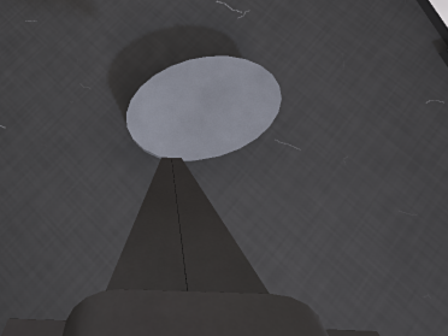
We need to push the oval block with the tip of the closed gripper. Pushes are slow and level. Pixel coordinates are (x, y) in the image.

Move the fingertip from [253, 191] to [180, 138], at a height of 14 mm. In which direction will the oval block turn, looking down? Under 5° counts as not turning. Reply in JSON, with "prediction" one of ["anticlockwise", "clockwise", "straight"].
{"prediction": "clockwise"}
